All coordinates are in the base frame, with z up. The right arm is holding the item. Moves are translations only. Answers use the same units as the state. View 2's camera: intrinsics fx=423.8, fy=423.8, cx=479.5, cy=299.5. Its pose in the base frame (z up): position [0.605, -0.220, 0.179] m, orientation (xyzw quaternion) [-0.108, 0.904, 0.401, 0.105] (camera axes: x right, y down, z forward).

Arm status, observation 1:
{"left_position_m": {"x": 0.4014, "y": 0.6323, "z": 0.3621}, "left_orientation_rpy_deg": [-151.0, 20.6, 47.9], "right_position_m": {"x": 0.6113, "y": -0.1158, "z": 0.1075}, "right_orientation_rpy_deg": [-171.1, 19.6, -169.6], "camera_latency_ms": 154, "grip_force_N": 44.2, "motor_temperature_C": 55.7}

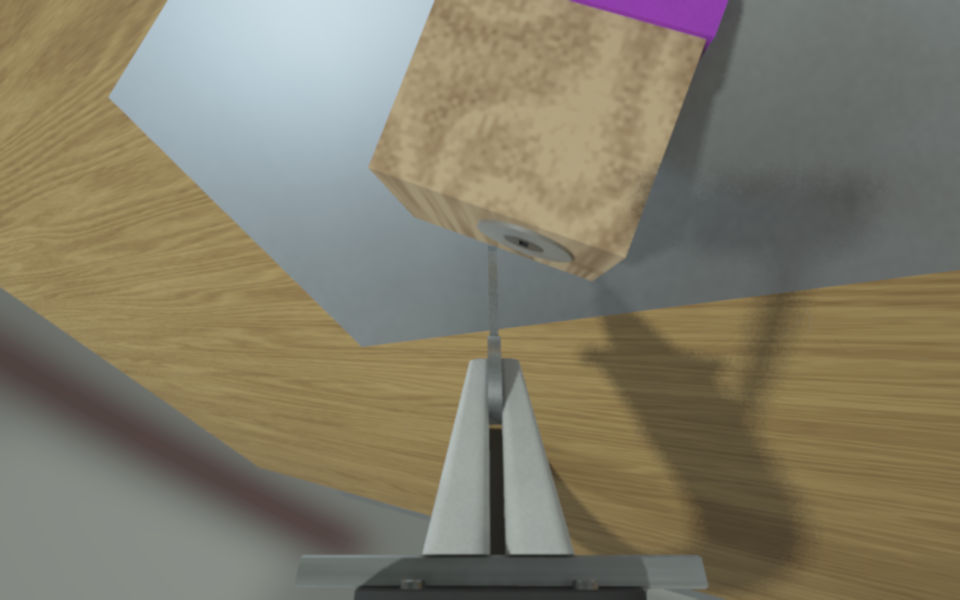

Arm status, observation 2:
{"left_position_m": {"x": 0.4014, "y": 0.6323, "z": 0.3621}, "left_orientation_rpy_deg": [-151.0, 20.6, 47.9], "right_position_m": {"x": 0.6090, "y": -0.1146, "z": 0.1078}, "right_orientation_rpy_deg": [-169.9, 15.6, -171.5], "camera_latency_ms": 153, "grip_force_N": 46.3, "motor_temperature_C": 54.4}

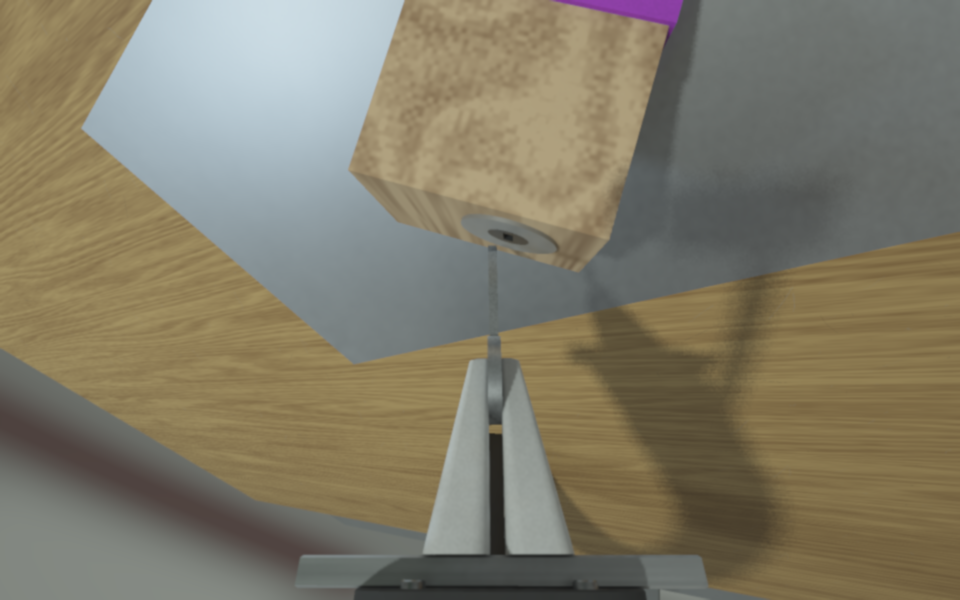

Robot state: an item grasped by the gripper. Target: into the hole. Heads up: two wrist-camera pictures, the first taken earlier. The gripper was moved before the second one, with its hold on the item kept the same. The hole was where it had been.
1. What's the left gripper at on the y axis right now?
0.6323 m

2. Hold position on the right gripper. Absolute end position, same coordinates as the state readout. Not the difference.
{"x": 0.6090, "y": -0.1146, "z": 0.1078}

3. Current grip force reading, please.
46.3 N

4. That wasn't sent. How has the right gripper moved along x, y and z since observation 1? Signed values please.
{"x": -0.0023, "y": 0.0012, "z": 0.0003}
